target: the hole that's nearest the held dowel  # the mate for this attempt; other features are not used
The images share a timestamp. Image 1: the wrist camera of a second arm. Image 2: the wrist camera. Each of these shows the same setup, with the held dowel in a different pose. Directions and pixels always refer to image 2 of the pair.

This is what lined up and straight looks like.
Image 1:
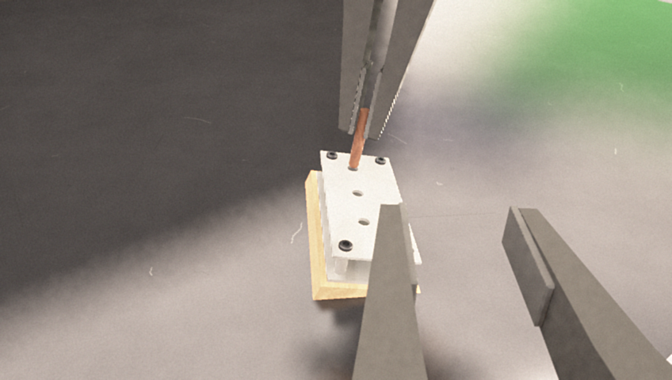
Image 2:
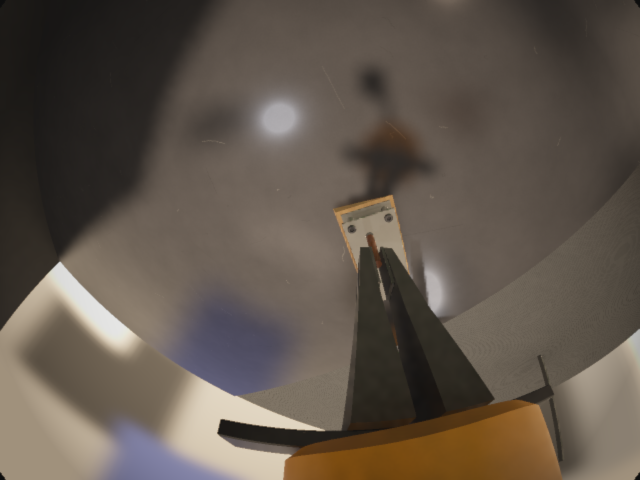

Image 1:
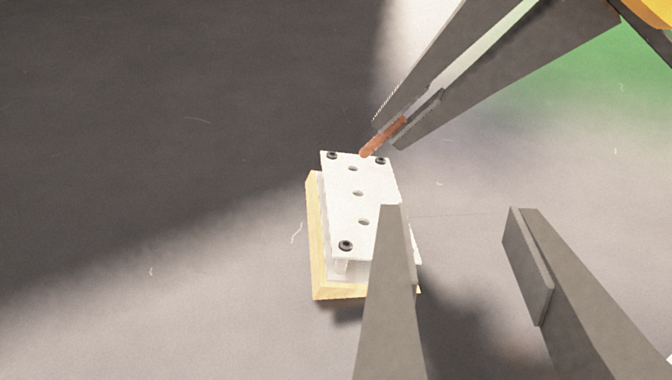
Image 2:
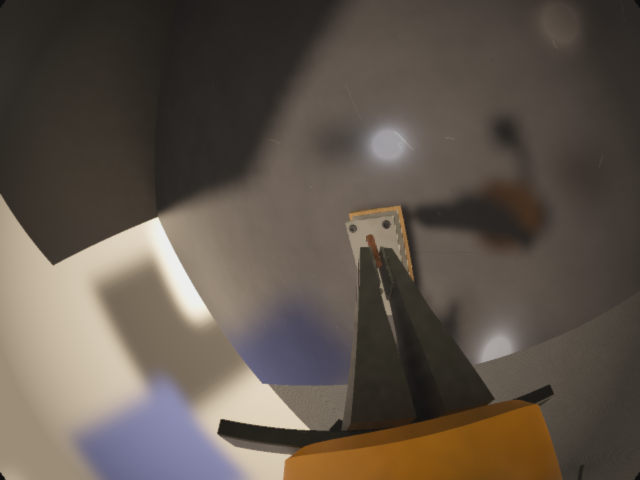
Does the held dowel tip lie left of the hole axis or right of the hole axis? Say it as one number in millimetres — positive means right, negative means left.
2.3
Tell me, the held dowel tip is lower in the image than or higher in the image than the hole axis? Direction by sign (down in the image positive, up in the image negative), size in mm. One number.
-4.9
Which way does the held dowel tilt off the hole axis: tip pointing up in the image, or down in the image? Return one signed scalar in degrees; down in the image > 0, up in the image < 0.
-7
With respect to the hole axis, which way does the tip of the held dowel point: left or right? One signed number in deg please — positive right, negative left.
-29
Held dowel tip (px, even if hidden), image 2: [369, 236]
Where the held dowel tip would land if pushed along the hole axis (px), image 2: [372, 233]
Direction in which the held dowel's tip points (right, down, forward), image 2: [0.03, -0.53, 0.85]
